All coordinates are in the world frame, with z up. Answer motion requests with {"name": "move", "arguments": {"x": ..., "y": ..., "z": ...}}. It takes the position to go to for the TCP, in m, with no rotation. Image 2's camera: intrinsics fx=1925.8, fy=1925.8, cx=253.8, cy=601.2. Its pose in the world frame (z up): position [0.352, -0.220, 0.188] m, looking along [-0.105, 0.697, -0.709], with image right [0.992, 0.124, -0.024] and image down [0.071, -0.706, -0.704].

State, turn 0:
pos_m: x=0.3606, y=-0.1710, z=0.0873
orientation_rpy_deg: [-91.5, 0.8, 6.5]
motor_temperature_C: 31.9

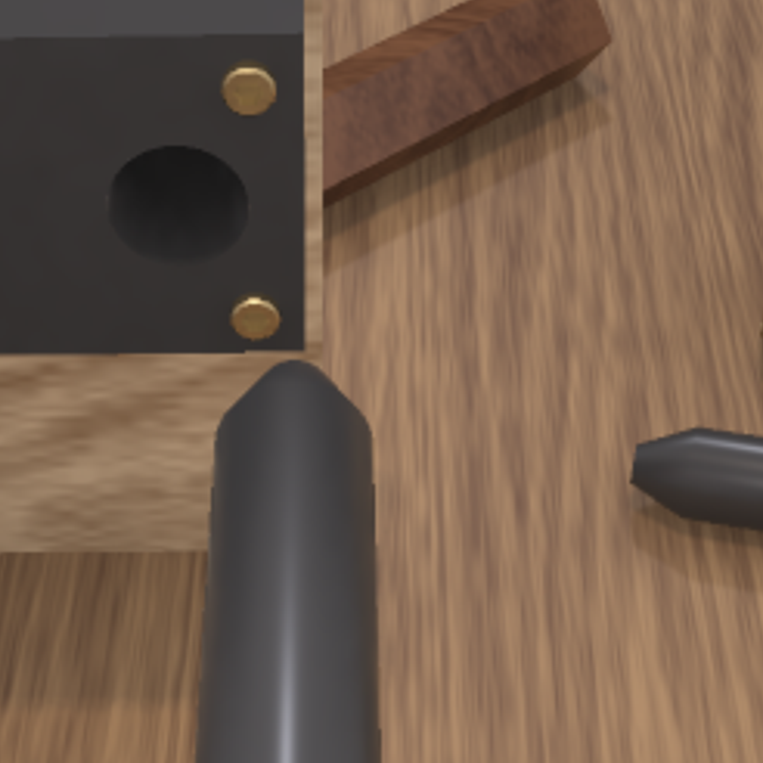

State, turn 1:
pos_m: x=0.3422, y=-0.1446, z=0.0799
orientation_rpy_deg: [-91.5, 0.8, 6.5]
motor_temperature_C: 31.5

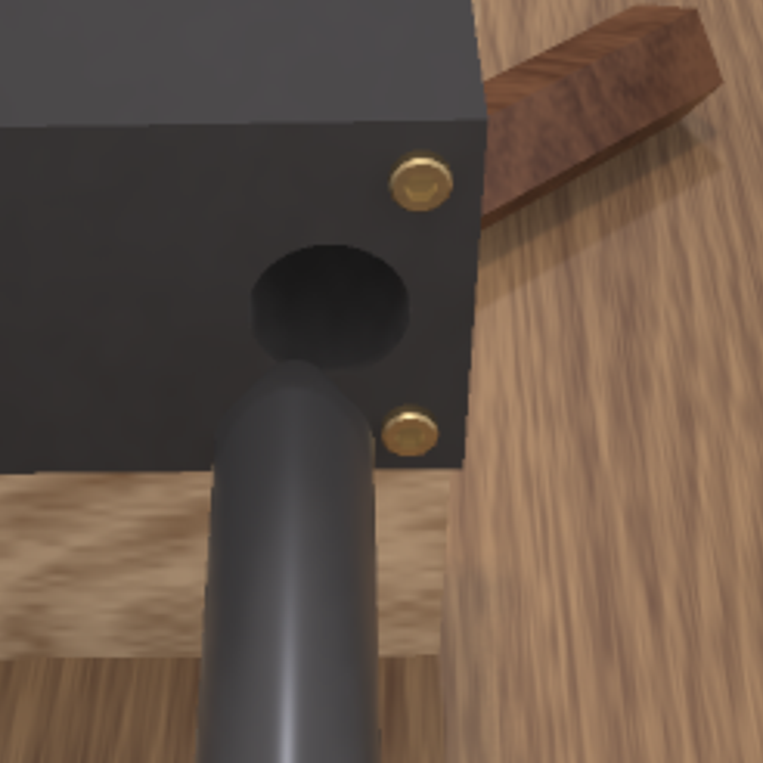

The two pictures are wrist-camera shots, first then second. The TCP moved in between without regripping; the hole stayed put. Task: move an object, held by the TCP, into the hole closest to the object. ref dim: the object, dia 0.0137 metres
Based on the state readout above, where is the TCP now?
x=0.3422, y=-0.1446, z=0.0799

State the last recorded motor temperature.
31.5 C

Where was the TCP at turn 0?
x=0.3606, y=-0.1710, z=0.0873
